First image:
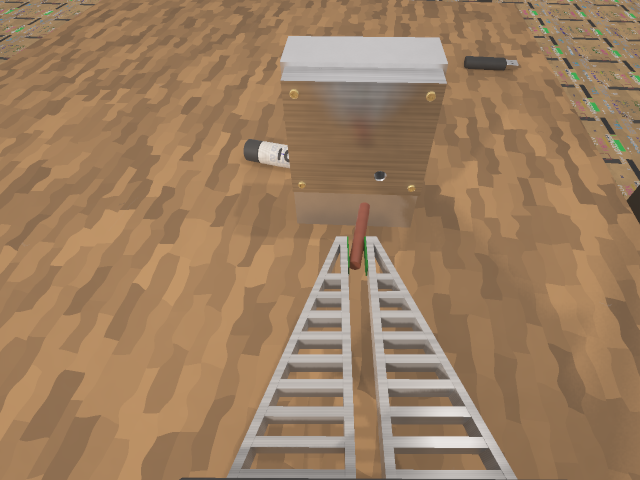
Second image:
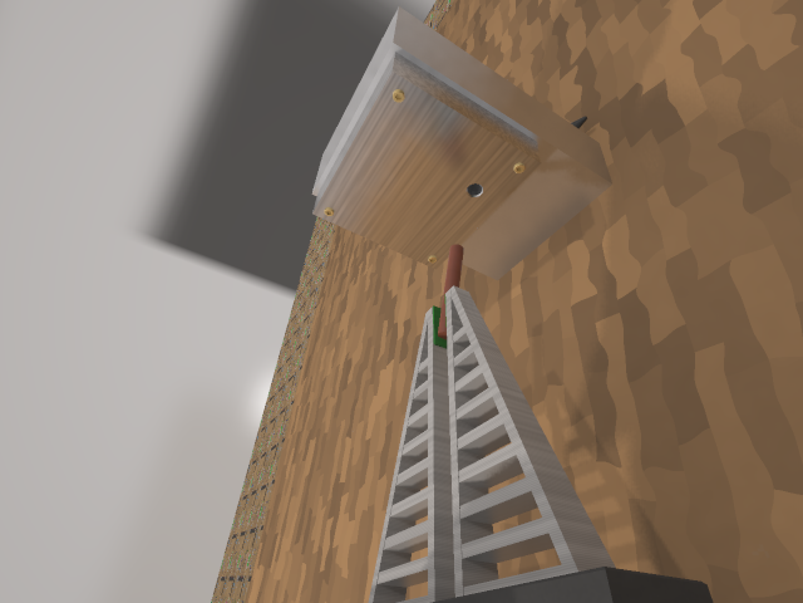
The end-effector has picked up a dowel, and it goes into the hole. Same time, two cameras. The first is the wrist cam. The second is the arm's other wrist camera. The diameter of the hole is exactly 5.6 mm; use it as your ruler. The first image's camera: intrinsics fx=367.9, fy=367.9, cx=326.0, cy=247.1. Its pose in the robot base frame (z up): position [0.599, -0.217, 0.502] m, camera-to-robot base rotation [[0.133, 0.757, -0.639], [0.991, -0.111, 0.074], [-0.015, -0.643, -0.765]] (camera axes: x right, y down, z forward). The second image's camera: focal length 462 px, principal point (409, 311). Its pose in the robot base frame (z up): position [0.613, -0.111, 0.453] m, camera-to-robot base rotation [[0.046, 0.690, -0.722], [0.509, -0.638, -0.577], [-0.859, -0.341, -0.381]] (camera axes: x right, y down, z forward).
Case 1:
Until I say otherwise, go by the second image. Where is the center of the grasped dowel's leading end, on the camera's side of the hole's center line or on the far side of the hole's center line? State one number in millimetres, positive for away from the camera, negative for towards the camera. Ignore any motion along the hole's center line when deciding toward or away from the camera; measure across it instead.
+4.7
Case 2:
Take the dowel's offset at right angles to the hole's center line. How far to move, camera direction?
4.7 mm toward the camera.
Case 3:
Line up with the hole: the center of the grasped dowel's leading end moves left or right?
Right
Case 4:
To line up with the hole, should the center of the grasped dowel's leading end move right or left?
Right
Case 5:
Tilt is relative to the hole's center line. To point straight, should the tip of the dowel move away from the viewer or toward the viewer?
away
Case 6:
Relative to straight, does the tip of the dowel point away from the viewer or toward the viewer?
toward
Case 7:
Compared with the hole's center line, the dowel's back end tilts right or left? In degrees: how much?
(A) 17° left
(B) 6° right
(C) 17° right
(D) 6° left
D
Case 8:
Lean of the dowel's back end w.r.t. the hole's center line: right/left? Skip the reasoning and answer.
Left
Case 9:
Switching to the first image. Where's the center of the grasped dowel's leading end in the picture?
(364, 206)
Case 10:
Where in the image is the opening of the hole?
(379, 176)
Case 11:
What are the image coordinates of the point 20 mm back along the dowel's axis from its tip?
(359, 236)
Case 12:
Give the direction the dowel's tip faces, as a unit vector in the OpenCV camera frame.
[0.18, -0.72, 0.66]
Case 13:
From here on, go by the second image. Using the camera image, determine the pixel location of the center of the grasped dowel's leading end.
(456, 248)
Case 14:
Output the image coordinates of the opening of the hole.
(474, 190)
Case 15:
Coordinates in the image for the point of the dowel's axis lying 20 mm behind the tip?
(451, 293)
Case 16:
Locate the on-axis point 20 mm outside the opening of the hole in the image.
(476, 226)
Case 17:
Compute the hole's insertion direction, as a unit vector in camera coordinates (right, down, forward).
[0.05, -0.80, 0.59]
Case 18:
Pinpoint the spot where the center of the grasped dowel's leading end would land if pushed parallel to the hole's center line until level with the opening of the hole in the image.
(456, 201)
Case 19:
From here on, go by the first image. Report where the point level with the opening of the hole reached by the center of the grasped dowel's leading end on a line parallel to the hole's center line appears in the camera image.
(364, 171)
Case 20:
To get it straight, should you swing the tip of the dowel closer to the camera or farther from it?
closer
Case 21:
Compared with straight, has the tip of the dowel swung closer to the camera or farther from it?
farther
